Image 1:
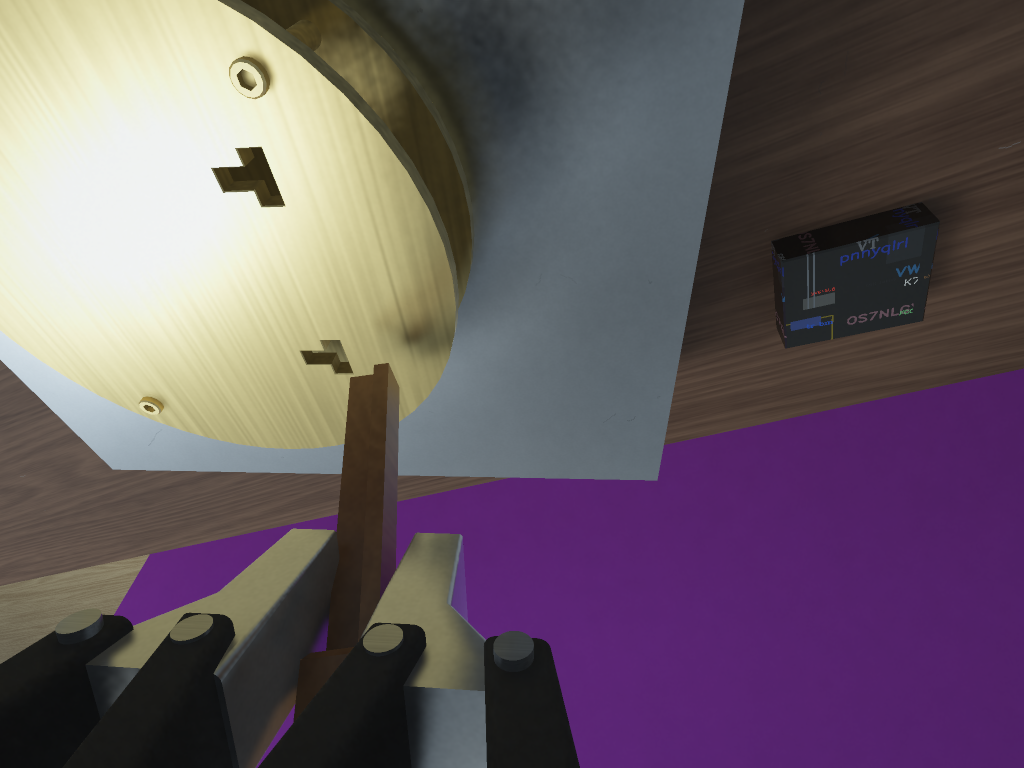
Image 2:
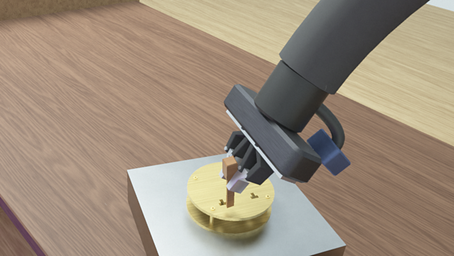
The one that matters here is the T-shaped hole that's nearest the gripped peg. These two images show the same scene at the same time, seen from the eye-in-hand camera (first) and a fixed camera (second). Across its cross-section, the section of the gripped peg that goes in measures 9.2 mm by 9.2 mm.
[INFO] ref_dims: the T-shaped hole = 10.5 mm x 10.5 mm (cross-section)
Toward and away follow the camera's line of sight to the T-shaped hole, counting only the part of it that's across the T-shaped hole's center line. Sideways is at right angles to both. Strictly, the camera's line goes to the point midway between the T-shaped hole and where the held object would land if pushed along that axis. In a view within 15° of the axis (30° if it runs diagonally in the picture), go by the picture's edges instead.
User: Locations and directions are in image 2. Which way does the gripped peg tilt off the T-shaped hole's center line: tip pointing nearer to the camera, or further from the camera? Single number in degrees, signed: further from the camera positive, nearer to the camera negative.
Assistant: 13

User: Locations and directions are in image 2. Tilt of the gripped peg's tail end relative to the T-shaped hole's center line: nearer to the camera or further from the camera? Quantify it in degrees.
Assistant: 13 degrees nearer

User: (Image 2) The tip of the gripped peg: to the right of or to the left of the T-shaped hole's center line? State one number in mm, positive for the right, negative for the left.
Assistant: 8.3

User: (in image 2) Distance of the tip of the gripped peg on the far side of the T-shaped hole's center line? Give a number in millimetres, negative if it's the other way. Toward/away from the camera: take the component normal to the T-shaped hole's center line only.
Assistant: -12.1

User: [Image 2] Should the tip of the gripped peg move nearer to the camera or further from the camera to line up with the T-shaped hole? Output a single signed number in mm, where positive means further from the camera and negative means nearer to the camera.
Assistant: 12.1

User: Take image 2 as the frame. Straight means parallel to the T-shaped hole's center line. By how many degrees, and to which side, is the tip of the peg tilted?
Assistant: 4° to the right

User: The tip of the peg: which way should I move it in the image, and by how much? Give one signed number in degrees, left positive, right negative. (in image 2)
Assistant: 4°
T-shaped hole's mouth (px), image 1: [324, 357]
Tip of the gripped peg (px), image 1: [373, 378]
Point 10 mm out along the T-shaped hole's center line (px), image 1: [310, 388]
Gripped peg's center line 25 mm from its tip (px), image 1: [367, 483]
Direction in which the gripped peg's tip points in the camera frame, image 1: [-0.11, -0.80, 0.59]
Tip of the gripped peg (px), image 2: [229, 204]
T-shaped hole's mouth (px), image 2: [222, 202]
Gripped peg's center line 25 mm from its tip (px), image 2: [229, 191]
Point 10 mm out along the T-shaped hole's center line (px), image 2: [223, 195]
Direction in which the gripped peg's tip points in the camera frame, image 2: [-0.01, 0.71, 0.70]
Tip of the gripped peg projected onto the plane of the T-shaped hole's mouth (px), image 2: [228, 209]
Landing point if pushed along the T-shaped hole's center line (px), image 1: [383, 352]

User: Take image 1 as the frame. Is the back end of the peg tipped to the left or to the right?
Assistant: right

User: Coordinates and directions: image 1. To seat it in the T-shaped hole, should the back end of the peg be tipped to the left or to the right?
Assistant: left
